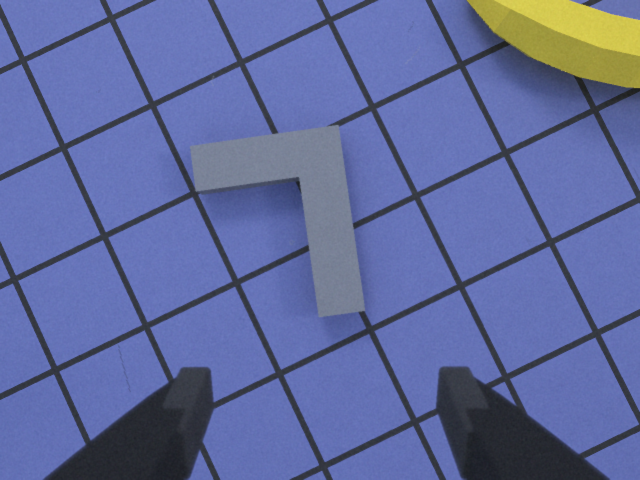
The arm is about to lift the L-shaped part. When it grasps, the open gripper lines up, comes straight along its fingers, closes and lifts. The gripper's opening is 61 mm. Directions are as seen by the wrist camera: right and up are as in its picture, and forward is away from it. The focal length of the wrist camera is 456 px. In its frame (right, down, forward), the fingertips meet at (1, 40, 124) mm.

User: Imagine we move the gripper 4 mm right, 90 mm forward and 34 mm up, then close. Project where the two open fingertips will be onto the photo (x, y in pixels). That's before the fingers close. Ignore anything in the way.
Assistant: (267, 254) and (397, 254)

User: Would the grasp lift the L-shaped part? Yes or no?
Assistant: Yes

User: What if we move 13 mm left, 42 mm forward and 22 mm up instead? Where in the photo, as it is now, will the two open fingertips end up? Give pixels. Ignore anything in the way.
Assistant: (205, 289) and (372, 288)

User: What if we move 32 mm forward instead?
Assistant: (234, 358) and (413, 357)

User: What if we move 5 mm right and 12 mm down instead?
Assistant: (231, 430) and (455, 430)

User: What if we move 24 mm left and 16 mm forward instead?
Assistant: (148, 371) and (346, 370)
